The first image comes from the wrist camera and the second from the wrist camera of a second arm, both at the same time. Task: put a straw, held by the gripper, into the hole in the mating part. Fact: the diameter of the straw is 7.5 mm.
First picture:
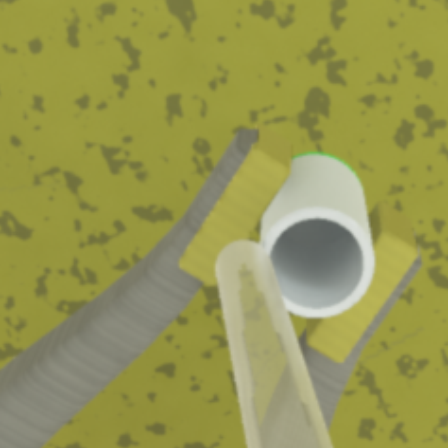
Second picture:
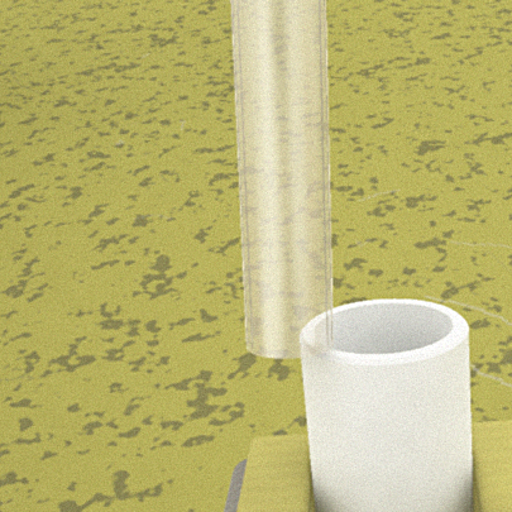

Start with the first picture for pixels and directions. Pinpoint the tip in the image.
(243,267)

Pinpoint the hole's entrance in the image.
(316,263)

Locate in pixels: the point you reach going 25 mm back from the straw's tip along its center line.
(256,318)

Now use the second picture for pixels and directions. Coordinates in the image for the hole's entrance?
(383,327)

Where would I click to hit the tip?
(290,345)

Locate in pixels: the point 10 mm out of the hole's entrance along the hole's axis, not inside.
(377,223)

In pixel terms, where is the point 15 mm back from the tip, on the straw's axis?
(284,173)

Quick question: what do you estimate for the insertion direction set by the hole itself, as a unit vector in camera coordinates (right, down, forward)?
[0.04, 0.94, 0.35]

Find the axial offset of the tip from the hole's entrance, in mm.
1 mm

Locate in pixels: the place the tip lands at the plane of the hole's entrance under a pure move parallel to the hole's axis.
(291,355)

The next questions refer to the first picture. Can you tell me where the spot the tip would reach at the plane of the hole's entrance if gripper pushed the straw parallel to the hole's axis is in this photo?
(243,265)

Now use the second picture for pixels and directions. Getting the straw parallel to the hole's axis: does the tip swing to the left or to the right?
Right

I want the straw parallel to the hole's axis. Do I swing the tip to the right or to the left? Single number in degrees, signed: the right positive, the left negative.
3

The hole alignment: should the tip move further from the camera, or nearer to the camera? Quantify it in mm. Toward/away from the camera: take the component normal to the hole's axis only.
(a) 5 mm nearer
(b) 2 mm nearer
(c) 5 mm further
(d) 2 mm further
c

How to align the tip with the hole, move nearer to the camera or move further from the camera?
Further

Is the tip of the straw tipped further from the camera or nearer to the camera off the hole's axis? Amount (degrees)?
Nearer, 6°

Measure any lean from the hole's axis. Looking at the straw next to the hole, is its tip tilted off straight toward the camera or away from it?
Its tip is tilted off toward the camera.

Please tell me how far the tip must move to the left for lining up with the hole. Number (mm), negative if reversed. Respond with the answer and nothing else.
-9

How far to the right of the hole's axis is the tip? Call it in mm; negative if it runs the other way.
-9
